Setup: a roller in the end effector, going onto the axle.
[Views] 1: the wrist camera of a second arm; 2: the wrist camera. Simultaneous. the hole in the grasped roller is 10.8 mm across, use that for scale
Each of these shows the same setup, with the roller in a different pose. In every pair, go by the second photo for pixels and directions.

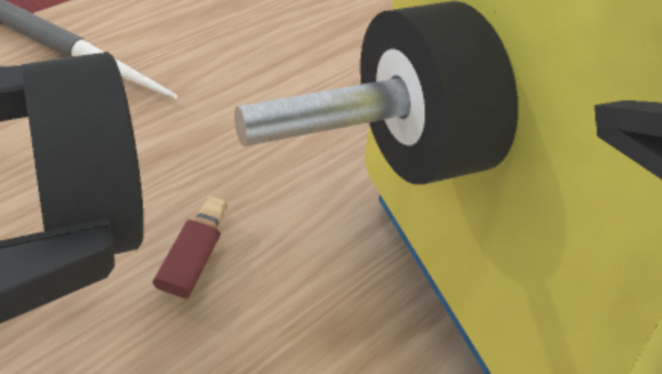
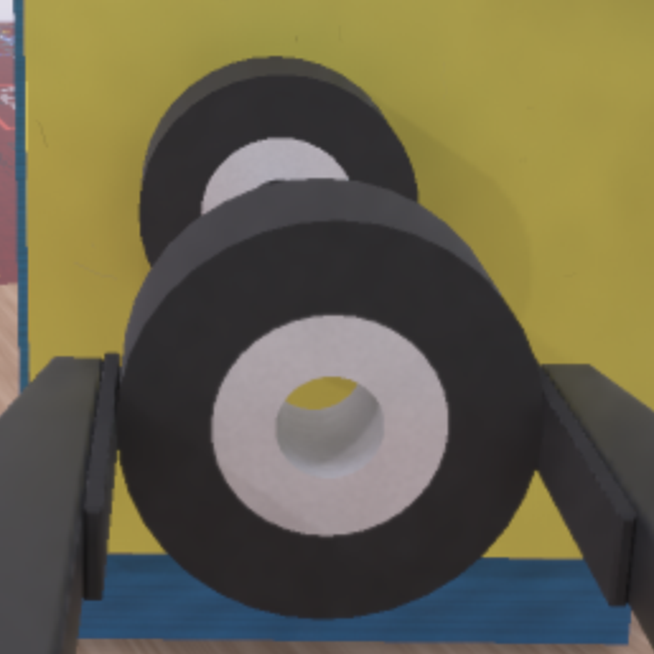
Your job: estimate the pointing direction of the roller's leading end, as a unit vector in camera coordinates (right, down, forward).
[-0.01, -0.29, 0.96]

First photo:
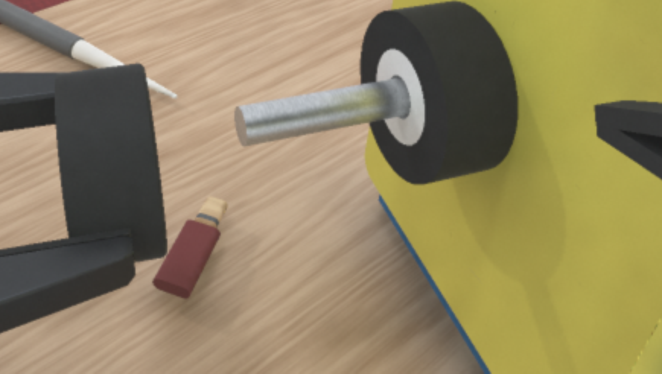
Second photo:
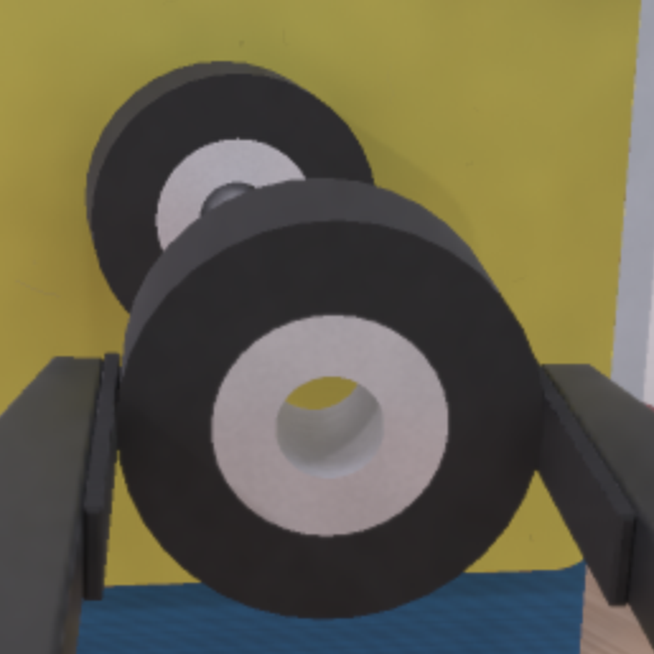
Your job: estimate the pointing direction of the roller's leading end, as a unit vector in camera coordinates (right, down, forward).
[-0.01, -0.29, 0.96]
